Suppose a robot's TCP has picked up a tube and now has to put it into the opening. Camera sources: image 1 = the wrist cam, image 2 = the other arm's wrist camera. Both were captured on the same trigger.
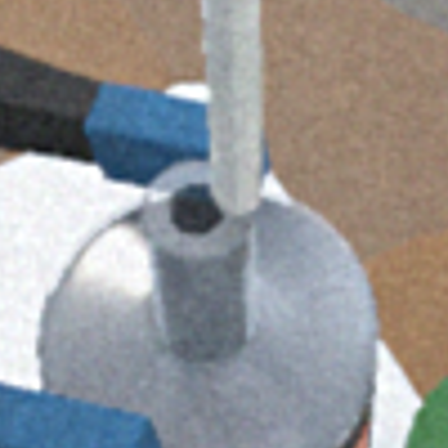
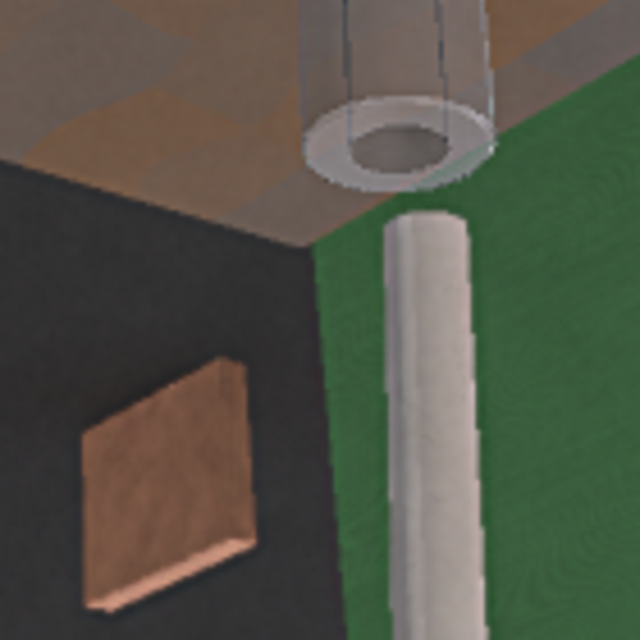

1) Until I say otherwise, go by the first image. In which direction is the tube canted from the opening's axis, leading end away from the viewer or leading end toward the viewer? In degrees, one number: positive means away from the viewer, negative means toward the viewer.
1
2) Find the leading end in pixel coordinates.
(238, 191)
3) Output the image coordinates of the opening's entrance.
(197, 208)
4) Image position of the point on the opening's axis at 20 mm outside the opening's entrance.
(189, 126)
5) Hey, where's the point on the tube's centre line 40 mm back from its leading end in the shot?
(231, 16)
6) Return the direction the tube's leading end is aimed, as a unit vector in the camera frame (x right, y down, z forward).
[-0.04, 0.60, 0.80]
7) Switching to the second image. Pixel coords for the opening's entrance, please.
(399, 150)
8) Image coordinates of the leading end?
(425, 229)
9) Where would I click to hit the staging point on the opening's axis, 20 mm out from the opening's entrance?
(412, 418)
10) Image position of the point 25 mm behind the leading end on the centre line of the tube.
(437, 577)
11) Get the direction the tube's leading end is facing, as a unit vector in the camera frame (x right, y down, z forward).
[-0.06, -0.86, 0.52]
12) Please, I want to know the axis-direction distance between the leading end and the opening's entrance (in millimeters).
4 mm
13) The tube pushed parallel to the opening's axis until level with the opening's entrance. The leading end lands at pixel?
(422, 181)
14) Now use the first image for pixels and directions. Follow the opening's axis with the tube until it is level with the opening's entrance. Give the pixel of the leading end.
(239, 207)
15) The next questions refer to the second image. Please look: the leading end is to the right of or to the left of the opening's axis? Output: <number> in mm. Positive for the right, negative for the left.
2
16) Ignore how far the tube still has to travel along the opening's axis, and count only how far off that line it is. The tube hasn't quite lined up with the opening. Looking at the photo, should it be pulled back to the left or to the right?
It should be pulled back to the left.
